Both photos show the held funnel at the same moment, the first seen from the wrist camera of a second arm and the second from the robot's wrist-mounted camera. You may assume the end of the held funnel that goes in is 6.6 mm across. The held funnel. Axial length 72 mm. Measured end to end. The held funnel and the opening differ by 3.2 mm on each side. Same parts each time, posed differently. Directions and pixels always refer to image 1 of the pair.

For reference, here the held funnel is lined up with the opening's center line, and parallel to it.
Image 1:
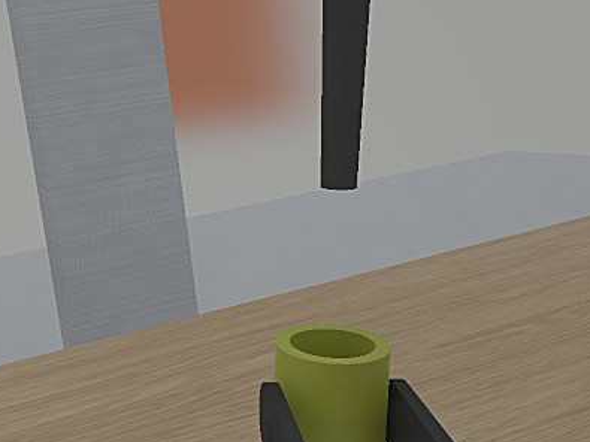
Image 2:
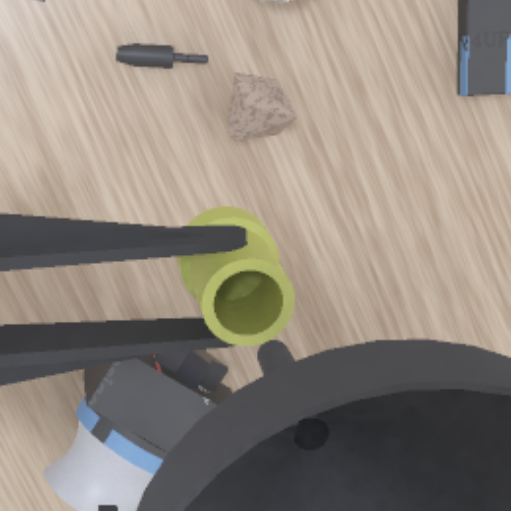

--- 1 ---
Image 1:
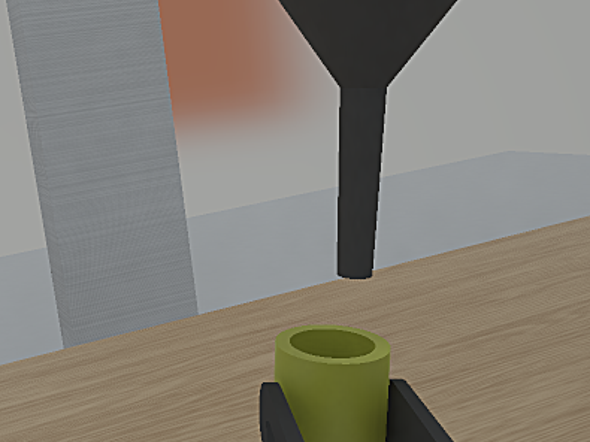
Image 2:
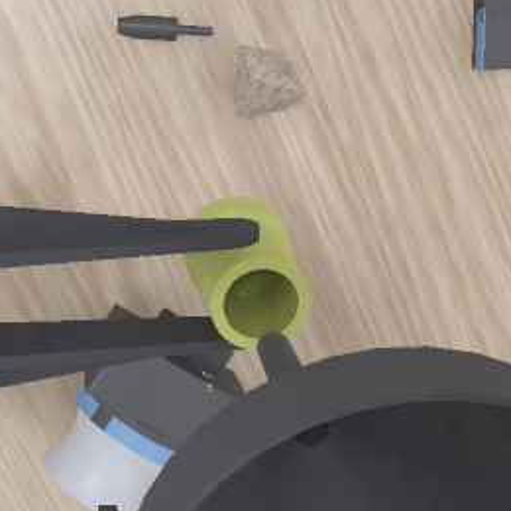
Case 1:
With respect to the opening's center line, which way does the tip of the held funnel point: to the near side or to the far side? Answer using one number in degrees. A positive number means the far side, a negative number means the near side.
0
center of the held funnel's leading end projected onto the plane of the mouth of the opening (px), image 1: x=351, y=342
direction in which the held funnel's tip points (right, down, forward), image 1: [0.01, 0.98, 0.21]

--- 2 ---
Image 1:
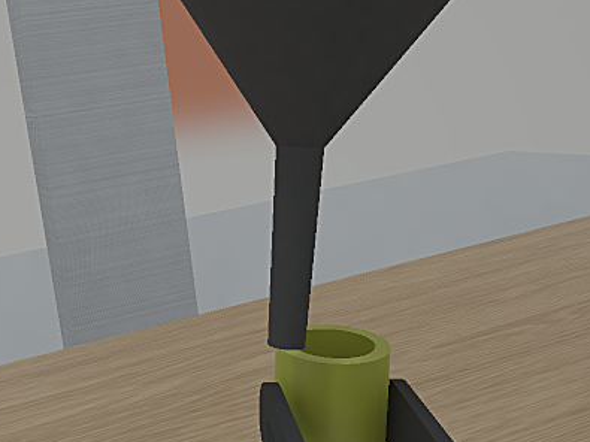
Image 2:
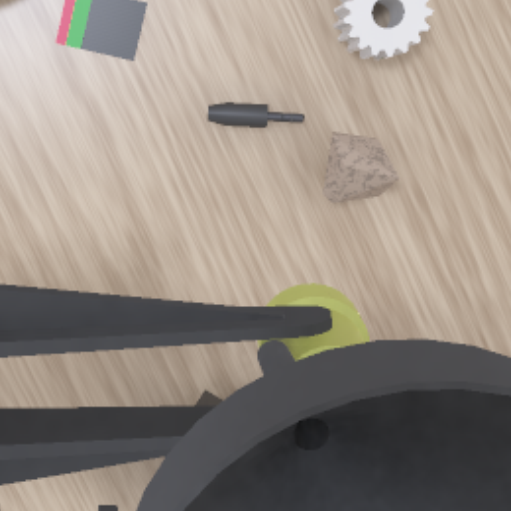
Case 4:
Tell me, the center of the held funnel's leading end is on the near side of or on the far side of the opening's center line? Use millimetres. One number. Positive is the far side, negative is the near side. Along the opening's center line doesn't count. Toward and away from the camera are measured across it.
-11.5
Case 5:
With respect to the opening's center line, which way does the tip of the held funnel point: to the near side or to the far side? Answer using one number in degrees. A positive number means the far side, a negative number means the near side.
-6
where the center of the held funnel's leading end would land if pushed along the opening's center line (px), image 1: x=285, y=367
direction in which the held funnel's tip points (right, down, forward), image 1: [-0.05, 0.99, 0.12]

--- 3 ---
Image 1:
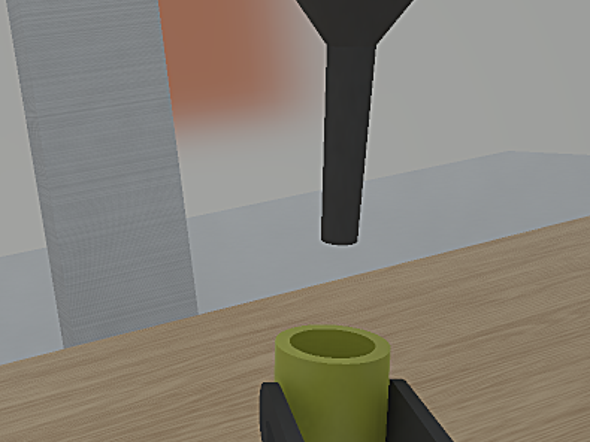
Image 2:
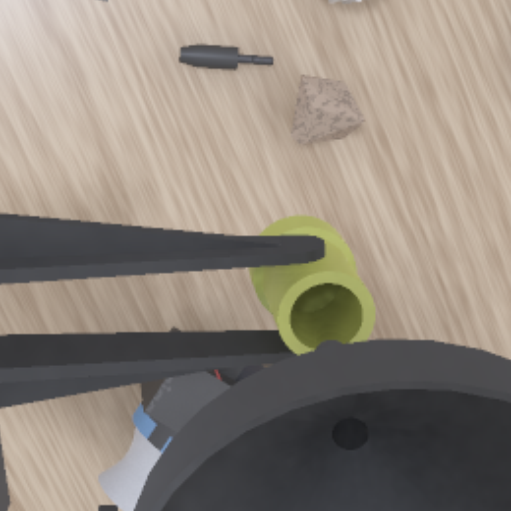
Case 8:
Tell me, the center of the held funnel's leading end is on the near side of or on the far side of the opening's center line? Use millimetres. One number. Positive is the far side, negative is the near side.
-2.4
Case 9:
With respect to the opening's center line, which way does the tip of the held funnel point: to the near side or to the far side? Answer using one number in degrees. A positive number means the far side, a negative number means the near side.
5
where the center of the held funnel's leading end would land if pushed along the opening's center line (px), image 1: x=334, y=348
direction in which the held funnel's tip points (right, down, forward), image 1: [0.02, 0.95, 0.31]

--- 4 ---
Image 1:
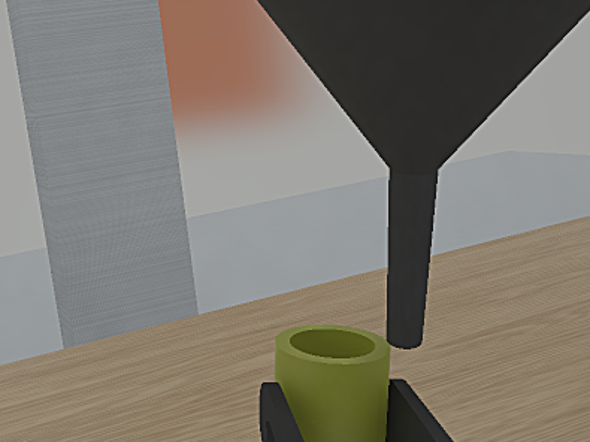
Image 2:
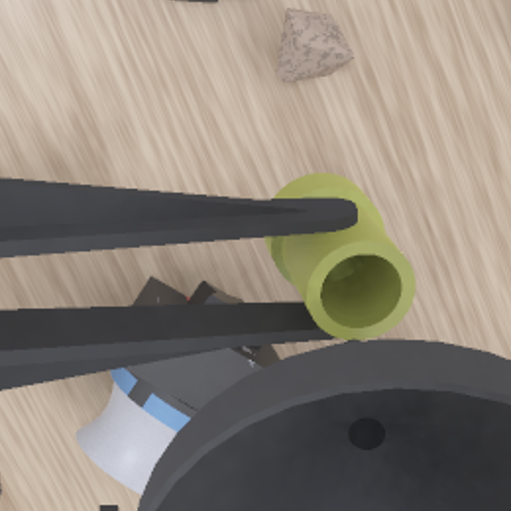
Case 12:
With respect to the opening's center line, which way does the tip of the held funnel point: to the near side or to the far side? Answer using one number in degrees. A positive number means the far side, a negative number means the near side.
12
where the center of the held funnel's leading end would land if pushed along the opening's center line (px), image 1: x=403, y=344
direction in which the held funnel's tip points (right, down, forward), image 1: [0.08, 0.91, 0.40]
